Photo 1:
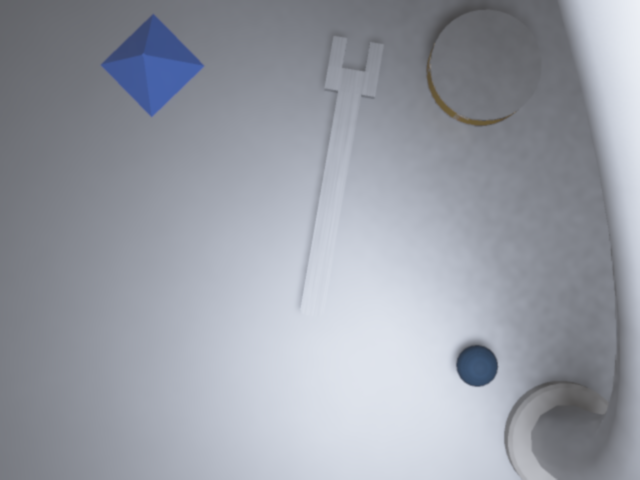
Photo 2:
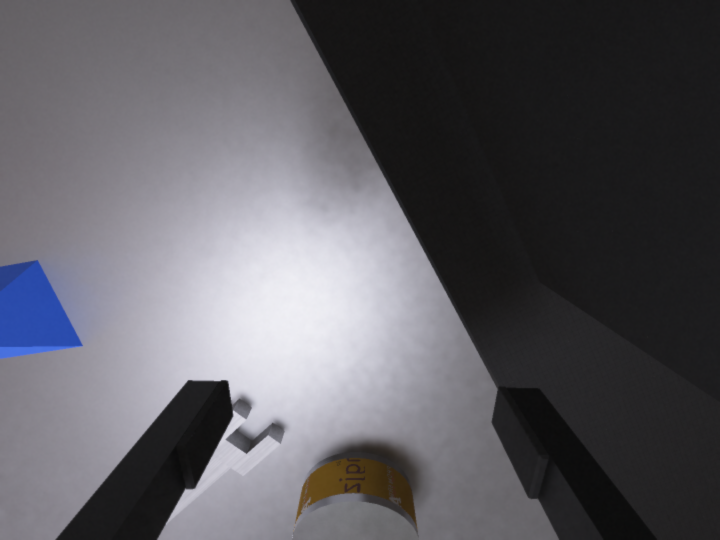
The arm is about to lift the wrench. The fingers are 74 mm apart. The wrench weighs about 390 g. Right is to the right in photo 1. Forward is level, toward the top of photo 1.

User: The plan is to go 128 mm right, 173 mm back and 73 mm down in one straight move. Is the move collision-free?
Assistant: No.
